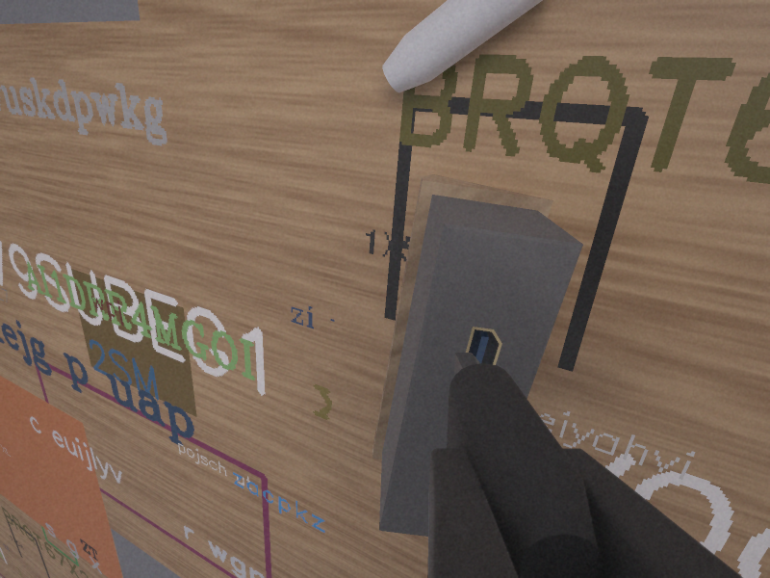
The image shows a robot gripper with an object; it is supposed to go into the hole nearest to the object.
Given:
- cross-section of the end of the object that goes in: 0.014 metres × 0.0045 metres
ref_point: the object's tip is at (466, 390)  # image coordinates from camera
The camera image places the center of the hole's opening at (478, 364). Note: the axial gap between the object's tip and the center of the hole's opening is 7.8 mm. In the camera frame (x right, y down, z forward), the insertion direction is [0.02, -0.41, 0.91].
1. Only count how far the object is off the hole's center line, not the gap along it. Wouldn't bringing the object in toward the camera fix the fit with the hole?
No
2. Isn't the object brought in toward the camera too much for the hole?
Yes
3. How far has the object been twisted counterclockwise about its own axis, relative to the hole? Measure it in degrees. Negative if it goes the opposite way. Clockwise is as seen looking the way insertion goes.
8
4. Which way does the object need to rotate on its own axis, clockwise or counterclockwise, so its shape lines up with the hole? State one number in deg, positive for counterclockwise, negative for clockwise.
-8
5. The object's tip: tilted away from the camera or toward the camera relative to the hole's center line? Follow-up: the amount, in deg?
10° away
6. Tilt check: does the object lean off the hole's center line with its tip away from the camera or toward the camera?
Away
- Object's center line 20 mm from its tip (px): (499, 467)
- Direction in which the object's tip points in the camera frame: [-0.01, -0.22, 0.97]
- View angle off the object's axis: 29°
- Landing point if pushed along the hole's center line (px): (459, 364)
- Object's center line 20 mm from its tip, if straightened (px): (491, 492)
